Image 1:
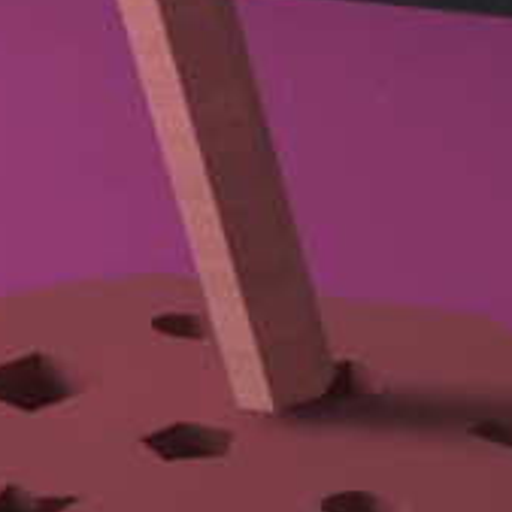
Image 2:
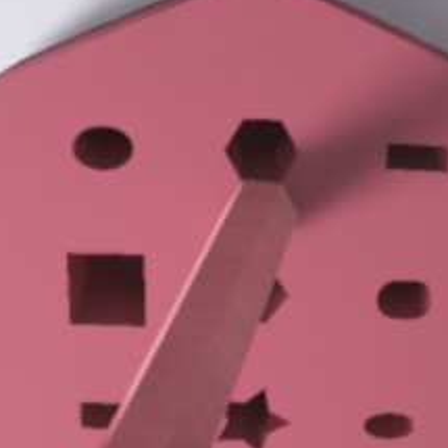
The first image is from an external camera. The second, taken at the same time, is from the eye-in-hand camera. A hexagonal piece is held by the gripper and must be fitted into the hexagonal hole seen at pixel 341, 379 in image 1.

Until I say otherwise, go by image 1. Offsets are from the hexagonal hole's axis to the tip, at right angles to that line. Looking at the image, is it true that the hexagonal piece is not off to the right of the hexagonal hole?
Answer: Yes
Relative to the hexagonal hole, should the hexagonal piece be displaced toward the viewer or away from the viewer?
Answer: Away from the viewer
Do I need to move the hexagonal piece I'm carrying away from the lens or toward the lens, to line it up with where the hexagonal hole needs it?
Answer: I need to move it away from the lens.
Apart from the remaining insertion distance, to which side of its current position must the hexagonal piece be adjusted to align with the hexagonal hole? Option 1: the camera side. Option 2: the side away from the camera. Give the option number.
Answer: 2
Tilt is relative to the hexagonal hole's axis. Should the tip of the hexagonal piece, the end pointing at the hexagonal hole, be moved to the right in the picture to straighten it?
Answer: No
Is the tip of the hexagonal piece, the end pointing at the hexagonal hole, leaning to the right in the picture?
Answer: Yes
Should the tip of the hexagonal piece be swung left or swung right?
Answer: It should be swung left.
